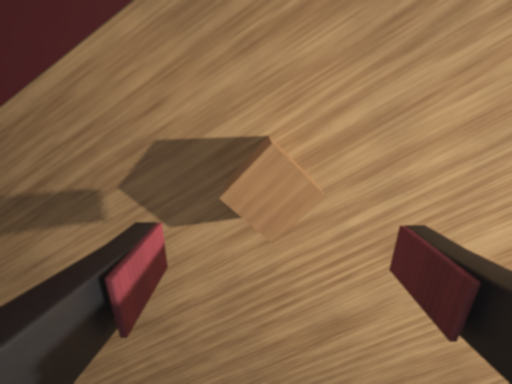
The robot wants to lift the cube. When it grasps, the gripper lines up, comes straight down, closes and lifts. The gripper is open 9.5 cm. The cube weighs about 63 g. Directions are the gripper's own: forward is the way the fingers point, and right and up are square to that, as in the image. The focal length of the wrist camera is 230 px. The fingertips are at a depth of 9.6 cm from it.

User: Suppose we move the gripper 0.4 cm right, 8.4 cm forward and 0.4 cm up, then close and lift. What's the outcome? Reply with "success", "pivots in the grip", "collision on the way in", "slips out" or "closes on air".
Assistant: success

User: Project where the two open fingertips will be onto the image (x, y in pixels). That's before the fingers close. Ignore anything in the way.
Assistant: (211, 180) and (337, 182)

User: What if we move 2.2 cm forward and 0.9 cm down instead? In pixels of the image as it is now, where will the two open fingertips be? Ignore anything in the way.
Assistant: (183, 237) and (365, 239)

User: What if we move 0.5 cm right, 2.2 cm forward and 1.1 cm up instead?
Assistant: (190, 201) and (383, 204)

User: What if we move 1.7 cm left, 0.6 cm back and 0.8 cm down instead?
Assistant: (120, 270) and (355, 272)

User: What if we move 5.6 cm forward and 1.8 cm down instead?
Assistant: (200, 222) and (341, 224)
